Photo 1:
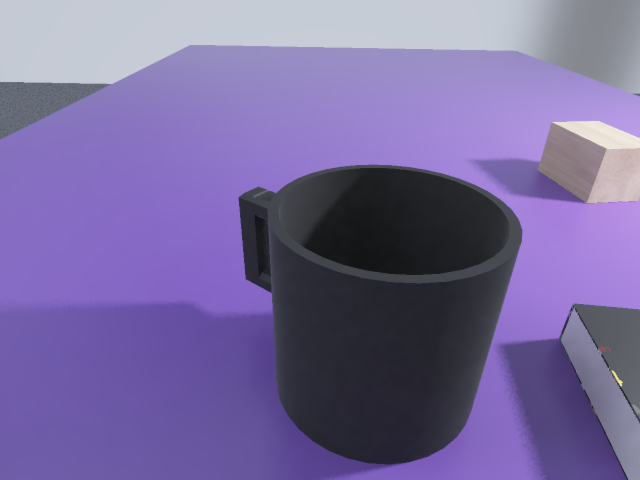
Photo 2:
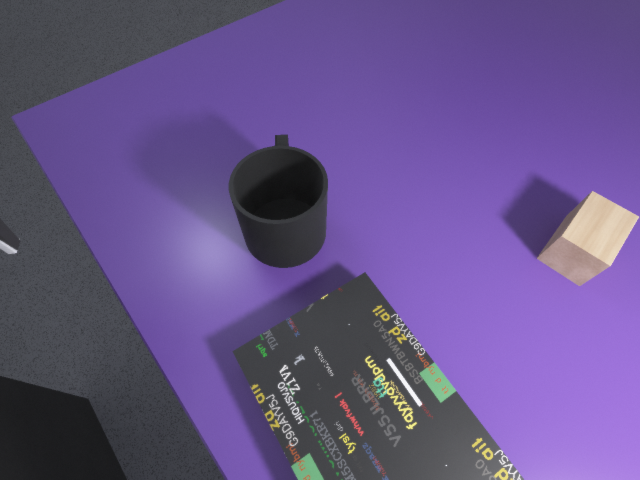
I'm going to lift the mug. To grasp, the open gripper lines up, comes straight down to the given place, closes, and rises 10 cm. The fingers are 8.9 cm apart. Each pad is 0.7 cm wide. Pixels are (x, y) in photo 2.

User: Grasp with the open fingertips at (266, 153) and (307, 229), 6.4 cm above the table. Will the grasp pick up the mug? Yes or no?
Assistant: Yes
